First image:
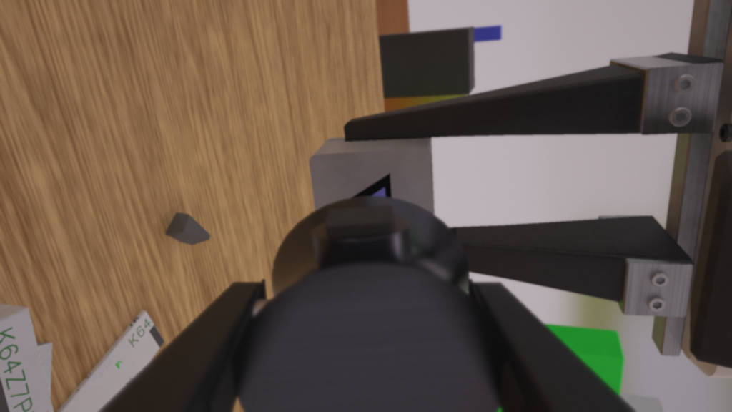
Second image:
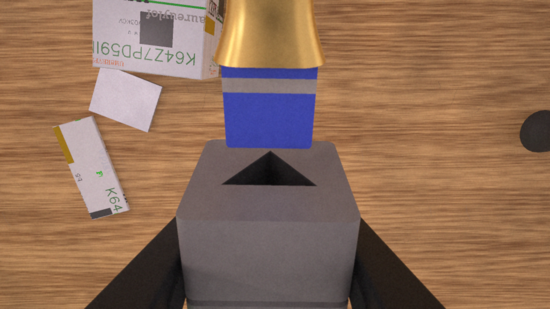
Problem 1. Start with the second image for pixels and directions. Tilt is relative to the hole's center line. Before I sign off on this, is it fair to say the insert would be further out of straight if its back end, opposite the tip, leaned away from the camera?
No
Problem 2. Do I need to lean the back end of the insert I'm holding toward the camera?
No.
